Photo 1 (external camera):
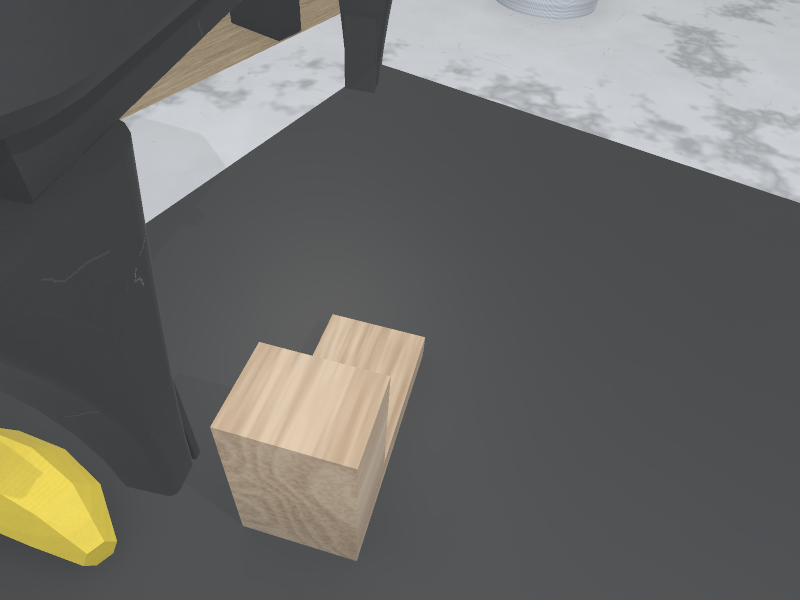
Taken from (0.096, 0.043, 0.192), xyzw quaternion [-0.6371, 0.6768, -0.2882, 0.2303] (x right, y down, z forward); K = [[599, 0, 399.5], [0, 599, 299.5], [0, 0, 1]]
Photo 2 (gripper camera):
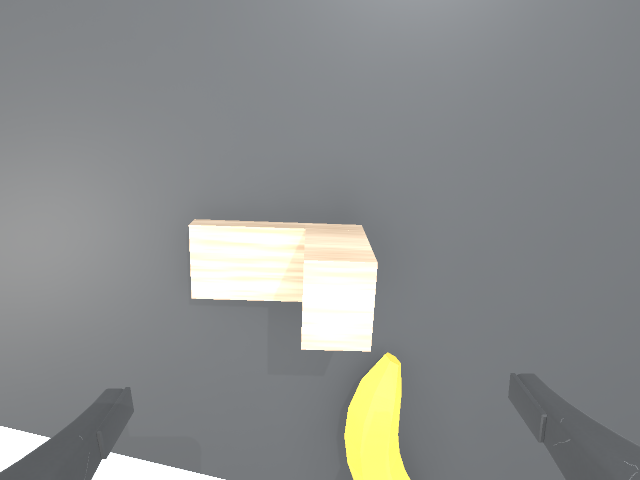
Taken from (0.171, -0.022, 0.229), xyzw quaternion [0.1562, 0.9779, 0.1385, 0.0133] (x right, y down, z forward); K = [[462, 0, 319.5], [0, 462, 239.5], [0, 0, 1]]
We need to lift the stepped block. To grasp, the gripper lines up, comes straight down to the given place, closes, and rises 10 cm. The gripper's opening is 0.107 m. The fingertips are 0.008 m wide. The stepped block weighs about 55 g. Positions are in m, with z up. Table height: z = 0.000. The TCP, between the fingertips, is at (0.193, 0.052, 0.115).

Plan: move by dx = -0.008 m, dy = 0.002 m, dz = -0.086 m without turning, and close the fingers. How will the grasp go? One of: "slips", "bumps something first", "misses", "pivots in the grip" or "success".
success

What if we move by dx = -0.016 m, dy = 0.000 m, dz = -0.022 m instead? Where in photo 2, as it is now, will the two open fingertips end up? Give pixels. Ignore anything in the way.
(204, 343) and (530, 332)

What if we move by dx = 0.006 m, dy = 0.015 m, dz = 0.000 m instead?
(136, 445) and (500, 432)

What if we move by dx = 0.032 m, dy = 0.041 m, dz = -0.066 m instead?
(159, 403) and (397, 395)

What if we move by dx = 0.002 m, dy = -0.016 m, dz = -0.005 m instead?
(108, 342) and (481, 329)
